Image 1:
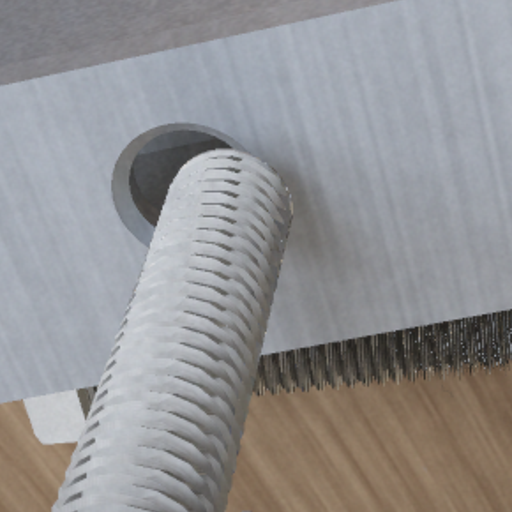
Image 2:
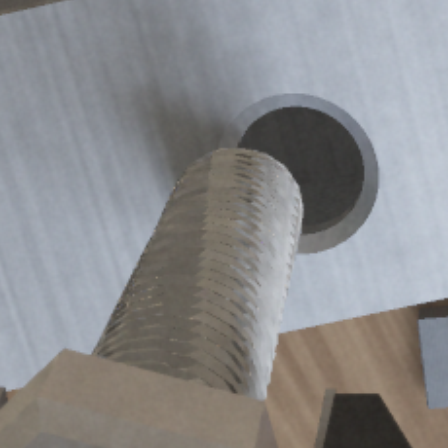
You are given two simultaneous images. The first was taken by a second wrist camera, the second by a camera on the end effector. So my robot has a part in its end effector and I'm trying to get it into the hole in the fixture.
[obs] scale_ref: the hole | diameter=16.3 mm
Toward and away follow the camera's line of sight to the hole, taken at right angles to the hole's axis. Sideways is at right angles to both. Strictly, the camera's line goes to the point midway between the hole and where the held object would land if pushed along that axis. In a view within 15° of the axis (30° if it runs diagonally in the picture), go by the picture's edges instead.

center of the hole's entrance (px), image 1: [189, 194]
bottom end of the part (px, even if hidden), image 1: [232, 202]
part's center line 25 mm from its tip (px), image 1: [200, 310]
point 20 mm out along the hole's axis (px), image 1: [171, 277]
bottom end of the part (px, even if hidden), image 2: [238, 209]
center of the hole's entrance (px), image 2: [296, 175]
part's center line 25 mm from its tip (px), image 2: [216, 272]
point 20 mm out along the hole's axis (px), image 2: [275, 218]
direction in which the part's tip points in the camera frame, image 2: [-0.05, -0.37, 0.93]
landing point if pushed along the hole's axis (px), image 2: [246, 195]
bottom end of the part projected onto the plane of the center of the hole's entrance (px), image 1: [236, 177]
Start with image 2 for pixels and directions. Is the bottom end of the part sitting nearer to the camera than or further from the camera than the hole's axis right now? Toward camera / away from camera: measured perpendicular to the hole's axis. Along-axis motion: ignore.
further
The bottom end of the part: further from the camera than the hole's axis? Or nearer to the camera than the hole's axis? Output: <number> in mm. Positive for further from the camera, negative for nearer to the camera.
5
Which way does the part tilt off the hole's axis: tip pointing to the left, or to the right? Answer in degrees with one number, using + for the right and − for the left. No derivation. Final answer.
-3
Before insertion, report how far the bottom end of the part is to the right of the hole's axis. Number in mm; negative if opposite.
-4
